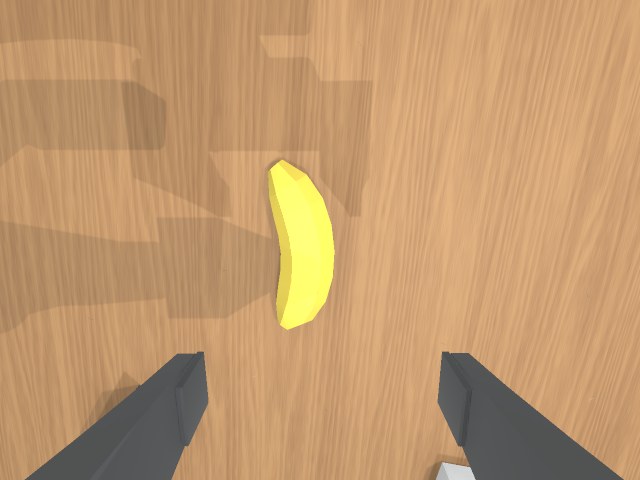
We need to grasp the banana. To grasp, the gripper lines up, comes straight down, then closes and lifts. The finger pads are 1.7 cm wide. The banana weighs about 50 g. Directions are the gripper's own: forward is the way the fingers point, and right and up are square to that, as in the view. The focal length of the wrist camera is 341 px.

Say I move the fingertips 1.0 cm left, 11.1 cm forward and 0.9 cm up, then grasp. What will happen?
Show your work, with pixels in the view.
Open fingertips: [249, 249] and [363, 249]
Their height above the table: 0.9 cm
Way in: clear.
The fingers overlap it by 1.9 cm from their tips.
Width at the pads: 3.2 cm
Once gripped, the pads press on it head-on.
Weight: about 50 g
Center of mass: [301, 252], 0.3 cm horizontally from the middle of where it's gripped
The pads can hold that.
Answer: It's held firmly, and lifts cleanly.

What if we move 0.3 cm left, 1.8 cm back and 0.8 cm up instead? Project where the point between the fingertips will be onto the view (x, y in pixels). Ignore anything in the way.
[311, 396]

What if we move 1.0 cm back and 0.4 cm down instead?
[322, 413]

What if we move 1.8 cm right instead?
[384, 376]

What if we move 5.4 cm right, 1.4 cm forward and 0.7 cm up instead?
[485, 331]

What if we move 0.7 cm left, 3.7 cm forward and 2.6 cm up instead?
[303, 256]

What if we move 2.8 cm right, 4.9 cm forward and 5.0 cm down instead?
[382, 404]

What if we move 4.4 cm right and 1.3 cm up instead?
[477, 336]

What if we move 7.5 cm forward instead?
[322, 284]
